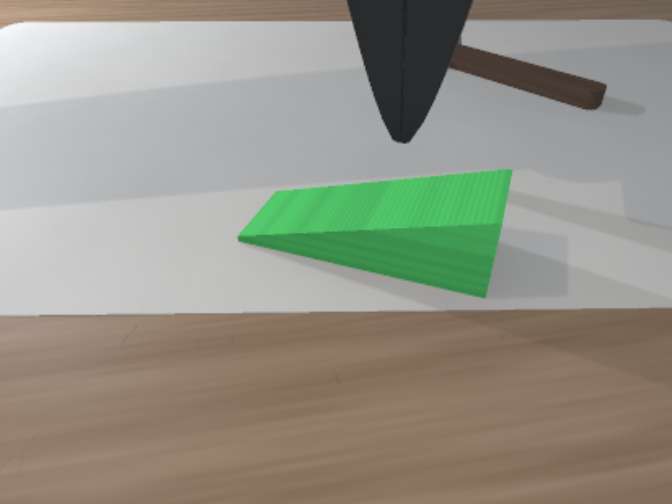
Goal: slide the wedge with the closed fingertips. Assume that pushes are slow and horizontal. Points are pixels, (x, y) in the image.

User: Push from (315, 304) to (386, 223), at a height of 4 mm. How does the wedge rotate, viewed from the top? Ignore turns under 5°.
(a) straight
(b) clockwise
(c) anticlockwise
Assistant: b
